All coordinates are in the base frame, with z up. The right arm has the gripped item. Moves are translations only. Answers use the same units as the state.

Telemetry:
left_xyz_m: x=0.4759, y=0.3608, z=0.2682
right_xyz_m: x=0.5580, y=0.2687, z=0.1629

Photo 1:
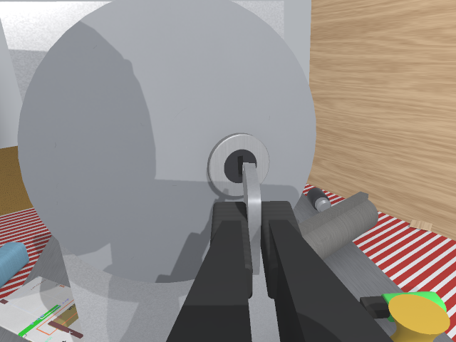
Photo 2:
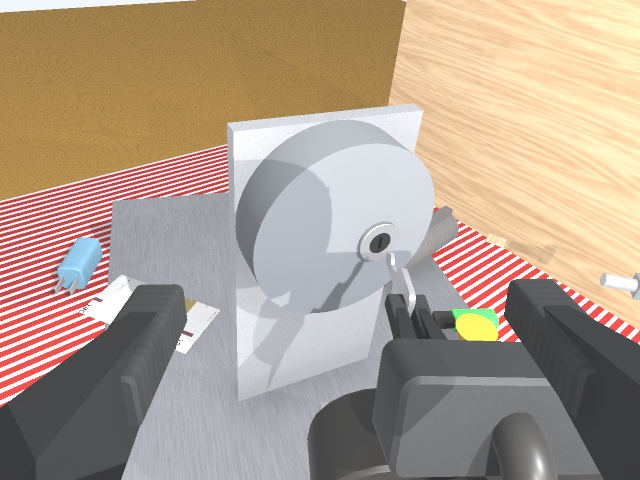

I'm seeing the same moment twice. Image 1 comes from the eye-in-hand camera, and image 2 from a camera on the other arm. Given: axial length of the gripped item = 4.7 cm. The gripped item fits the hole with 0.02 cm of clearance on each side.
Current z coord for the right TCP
0.1629
